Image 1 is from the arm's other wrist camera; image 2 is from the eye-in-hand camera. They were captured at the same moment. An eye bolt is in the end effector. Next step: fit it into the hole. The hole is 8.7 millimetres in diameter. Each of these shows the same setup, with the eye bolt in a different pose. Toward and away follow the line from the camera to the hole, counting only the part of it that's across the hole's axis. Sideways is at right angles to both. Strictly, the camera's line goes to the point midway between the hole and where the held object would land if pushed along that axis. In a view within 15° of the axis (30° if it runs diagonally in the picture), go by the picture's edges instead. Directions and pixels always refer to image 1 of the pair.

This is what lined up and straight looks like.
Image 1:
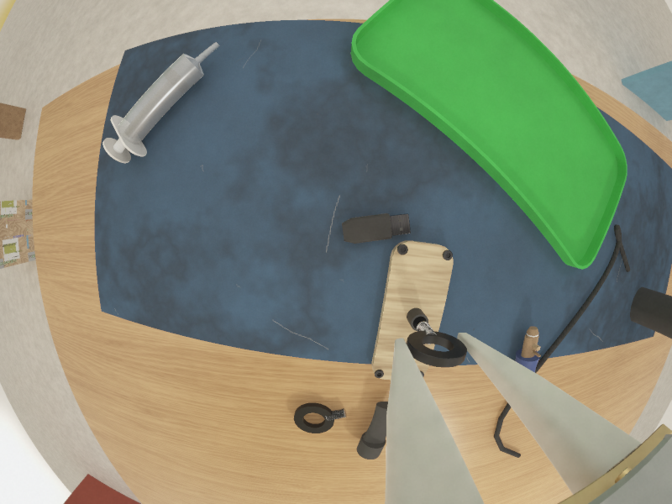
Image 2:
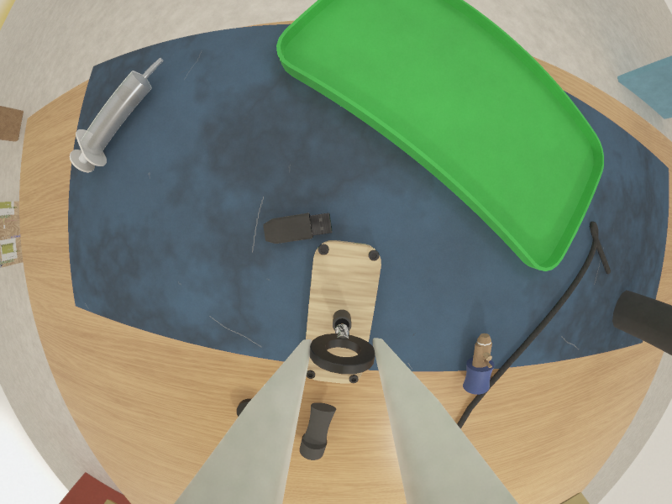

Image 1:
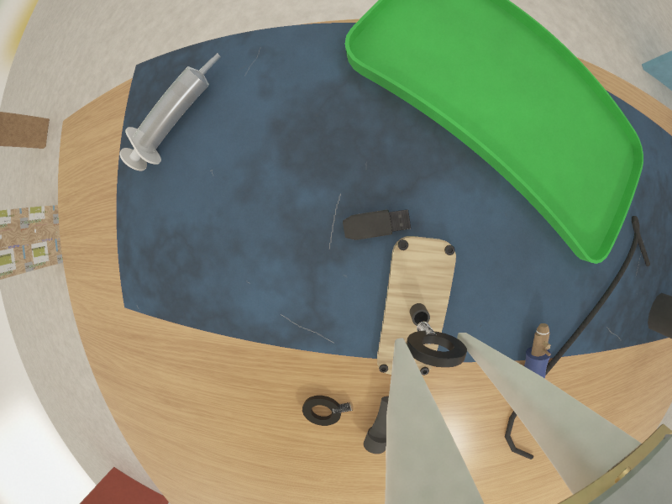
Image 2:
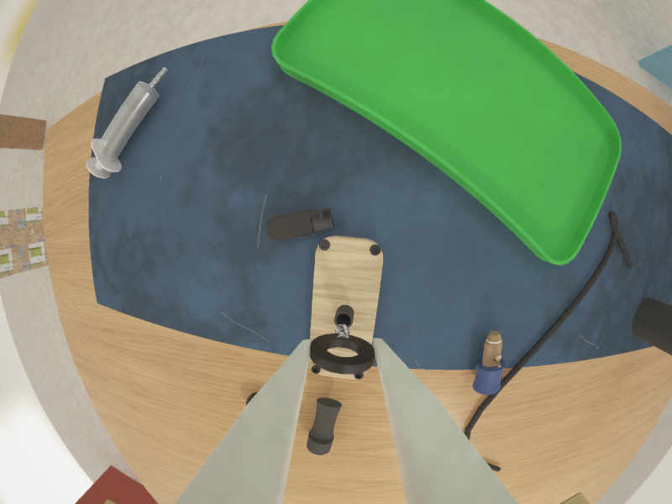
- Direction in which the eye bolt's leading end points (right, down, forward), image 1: [0.01, -0.15, 0.99]

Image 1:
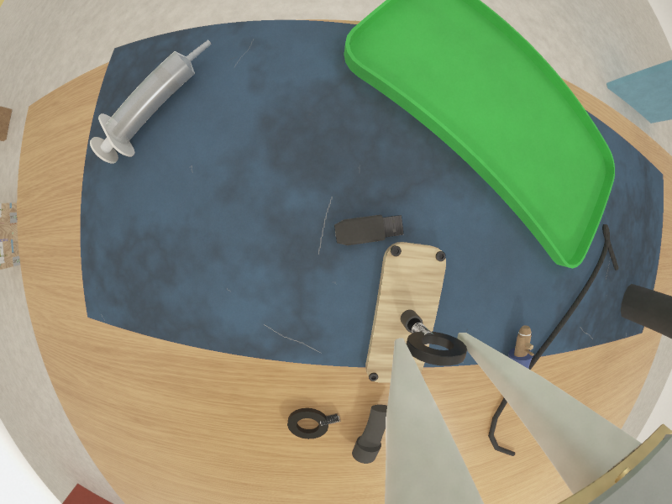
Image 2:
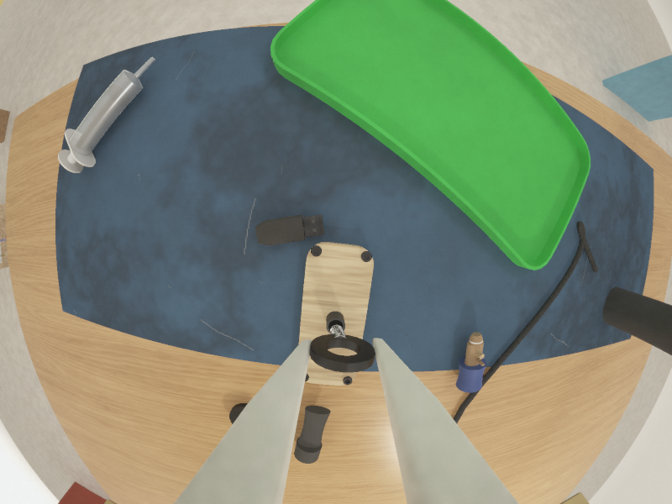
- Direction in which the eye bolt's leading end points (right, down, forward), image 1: [-0.11, -0.12, 0.99]
